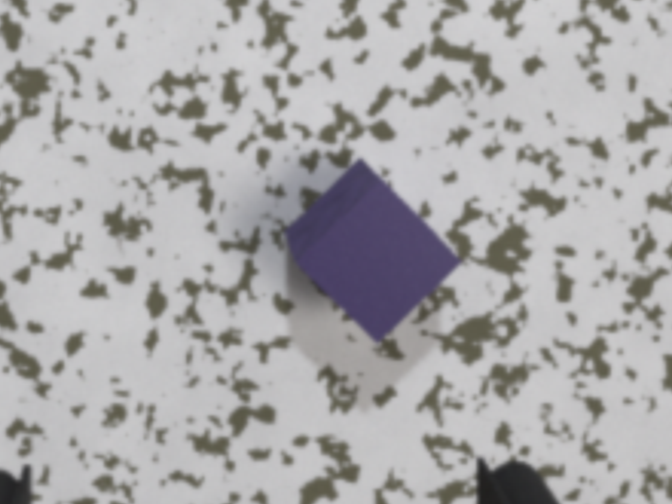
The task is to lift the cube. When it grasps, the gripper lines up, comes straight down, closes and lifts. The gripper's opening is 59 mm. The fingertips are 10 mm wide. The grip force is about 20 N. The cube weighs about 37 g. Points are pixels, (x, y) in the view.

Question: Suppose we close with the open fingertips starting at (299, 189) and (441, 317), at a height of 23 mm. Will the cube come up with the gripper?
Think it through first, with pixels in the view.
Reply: Way in: clear.
The fingers overlap it by 11 mm from their tips.
Width at the pads: 34 mm
Once gripped, the pads press on it head-on.
Weight: about 37 g
Center of mass: (368, 246), 1 mm horizontally from the middle of where it's gripped
The pads can hold that.
Answer: Yes.
